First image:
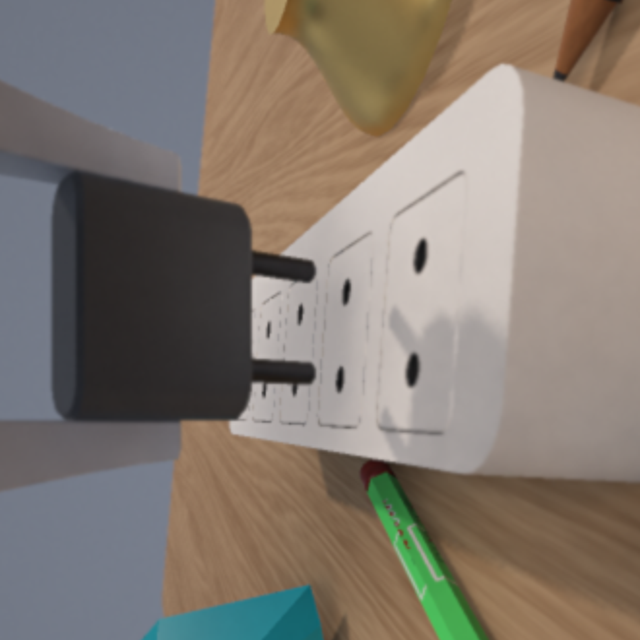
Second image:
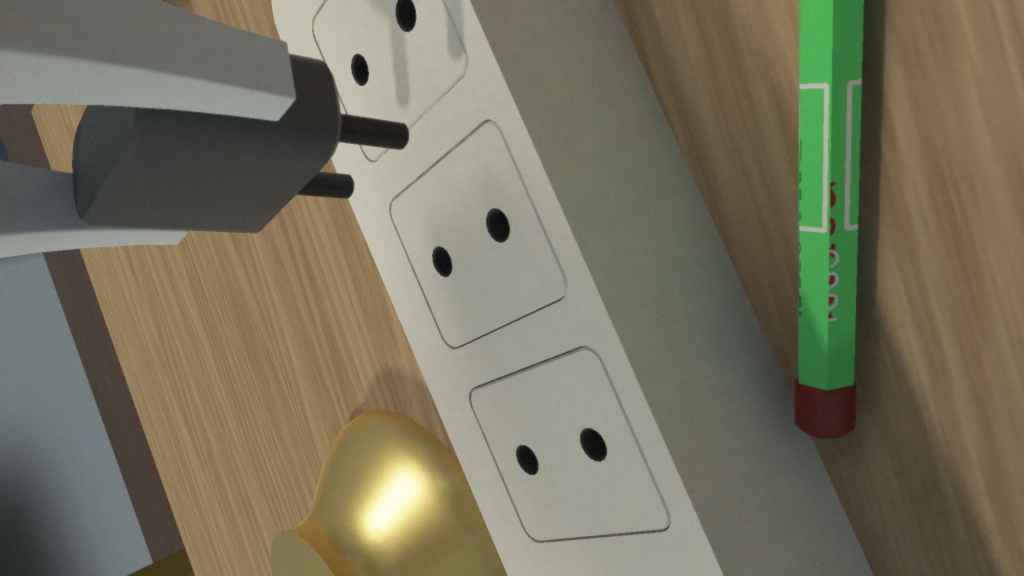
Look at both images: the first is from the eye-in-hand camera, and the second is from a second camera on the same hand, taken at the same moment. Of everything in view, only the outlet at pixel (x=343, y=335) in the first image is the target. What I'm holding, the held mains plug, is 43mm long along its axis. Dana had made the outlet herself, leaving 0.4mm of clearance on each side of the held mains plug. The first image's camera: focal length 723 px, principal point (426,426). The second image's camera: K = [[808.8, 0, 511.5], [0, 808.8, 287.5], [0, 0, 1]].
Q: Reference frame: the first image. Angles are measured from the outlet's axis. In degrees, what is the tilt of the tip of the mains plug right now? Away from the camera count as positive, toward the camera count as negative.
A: +16°
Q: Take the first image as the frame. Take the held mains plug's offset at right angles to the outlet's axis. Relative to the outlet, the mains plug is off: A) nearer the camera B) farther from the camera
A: A
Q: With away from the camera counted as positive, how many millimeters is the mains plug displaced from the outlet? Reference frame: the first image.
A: -18 mm
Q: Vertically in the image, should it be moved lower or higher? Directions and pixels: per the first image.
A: Lower
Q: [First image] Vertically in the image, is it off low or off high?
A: High
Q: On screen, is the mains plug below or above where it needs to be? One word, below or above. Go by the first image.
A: above
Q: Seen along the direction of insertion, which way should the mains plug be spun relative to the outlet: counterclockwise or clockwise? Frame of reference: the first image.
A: It should be spun clockwise.
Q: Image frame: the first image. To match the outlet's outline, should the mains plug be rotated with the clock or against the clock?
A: with
